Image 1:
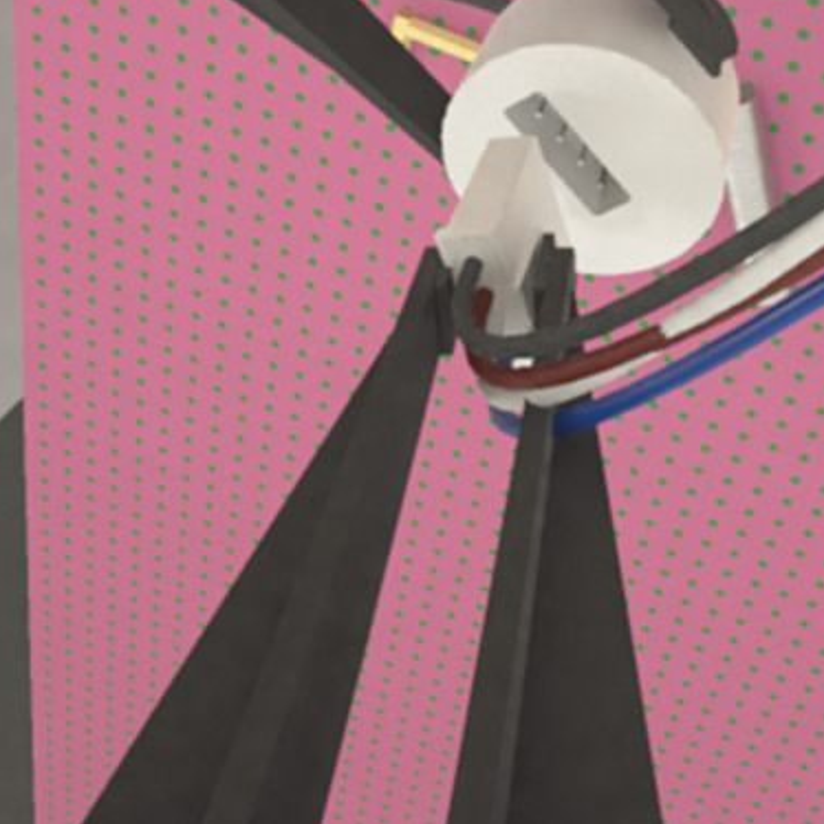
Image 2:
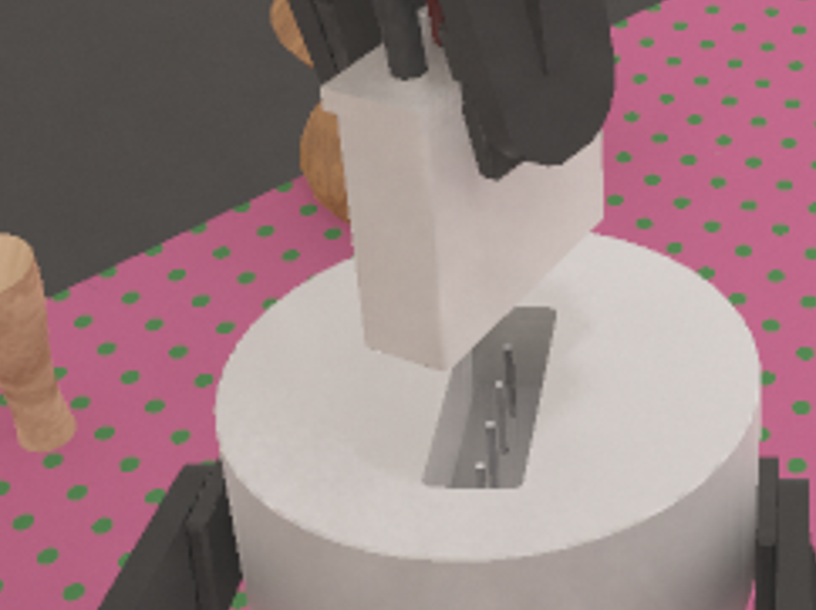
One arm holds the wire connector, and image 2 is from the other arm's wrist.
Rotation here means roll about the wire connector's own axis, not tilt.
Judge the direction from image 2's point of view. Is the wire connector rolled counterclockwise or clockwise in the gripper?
Counterclockwise

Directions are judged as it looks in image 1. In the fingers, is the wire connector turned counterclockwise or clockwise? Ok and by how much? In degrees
12.2° counterclockwise

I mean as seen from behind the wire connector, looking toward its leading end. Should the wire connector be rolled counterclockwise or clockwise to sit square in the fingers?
Clockwise
